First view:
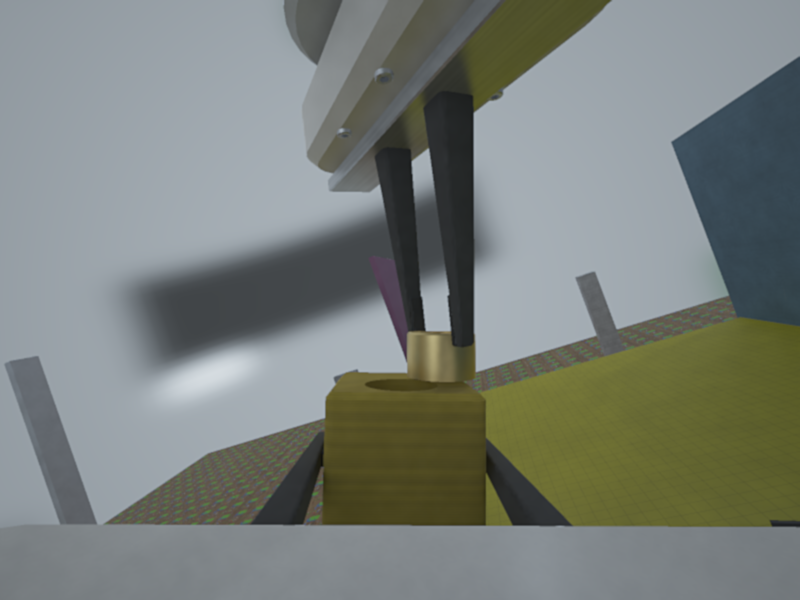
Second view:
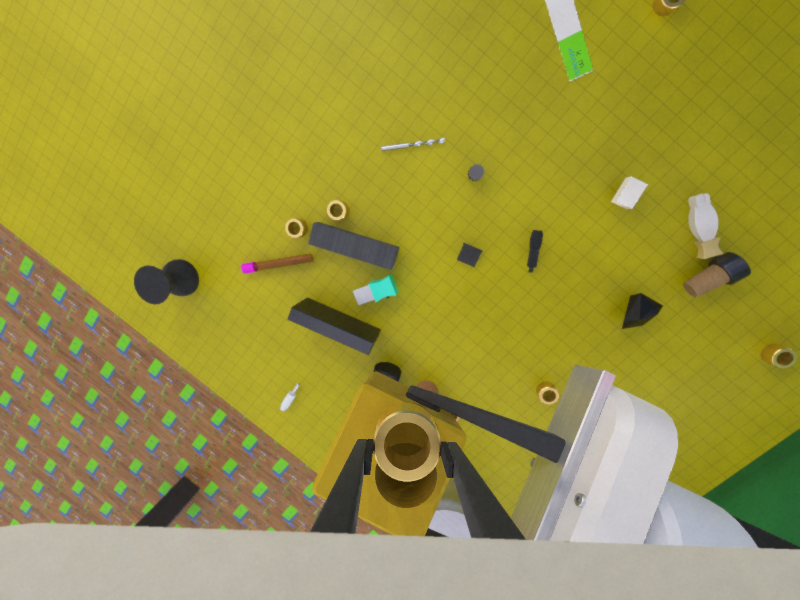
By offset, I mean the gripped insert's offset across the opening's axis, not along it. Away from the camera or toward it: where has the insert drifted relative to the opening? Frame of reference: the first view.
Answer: Away from it
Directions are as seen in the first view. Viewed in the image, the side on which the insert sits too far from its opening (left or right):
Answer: Right
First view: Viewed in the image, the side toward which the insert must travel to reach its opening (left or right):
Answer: Left
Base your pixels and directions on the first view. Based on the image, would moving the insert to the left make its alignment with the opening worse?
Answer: No
